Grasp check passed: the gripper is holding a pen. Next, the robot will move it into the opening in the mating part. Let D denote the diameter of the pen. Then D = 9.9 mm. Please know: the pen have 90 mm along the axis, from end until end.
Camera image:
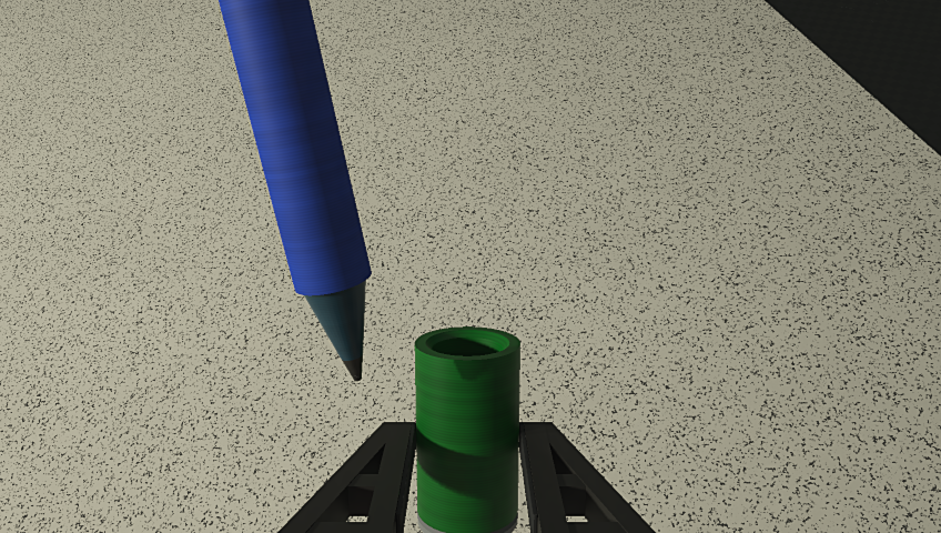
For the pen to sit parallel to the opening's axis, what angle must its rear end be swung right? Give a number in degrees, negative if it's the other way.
11
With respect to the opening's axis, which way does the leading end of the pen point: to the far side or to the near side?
Far side
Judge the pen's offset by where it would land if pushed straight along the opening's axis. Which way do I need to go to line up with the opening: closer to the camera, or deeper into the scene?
Deeper into the scene.
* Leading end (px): (357, 379)
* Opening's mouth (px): (467, 342)
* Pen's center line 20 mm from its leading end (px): (322, 237)
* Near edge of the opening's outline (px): (470, 354)
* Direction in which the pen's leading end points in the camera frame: [0.18, 0.94, 0.31]
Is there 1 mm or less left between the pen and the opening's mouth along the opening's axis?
Yes
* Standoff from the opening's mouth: 0.2 mm
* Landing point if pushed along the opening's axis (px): (358, 381)
